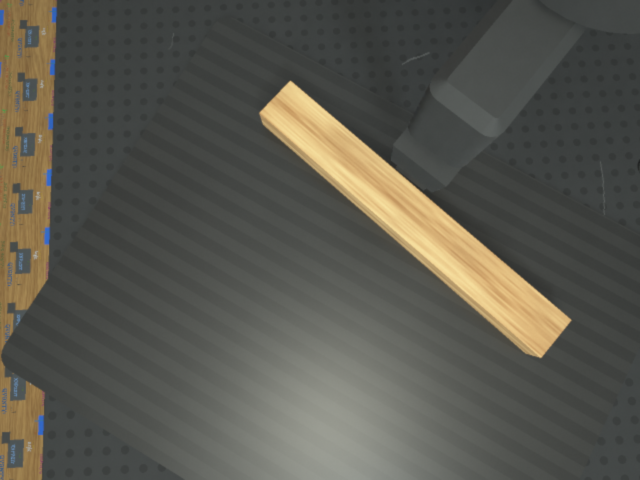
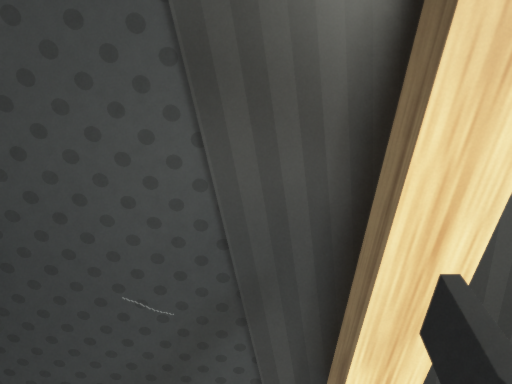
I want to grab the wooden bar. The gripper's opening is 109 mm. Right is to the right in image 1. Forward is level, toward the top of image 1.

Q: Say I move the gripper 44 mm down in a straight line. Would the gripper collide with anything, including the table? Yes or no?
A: Yes
